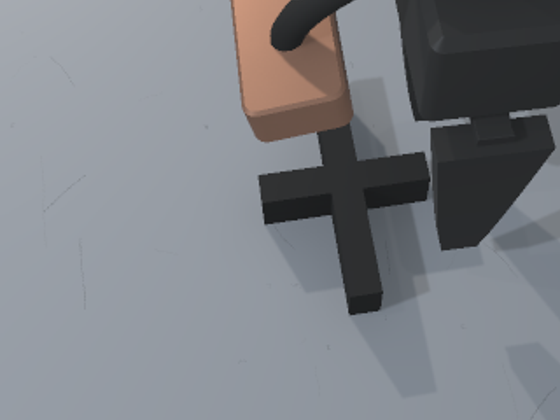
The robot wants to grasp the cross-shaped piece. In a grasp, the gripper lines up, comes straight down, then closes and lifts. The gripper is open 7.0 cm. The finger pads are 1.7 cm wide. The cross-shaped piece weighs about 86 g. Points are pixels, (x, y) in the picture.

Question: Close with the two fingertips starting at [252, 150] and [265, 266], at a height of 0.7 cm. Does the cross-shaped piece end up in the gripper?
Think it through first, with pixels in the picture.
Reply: Way in: clear.
The fingers overlap it by 2.1 cm from their tips.
Width at the pads: 1.6 cm
Once gripped, the pads press on it head-on.
Weight: about 86 g
Center of mass: [344, 188], 4.4 cm horizontally from the middle of where it's gripped
The pads can hold that.
Answer: Yes
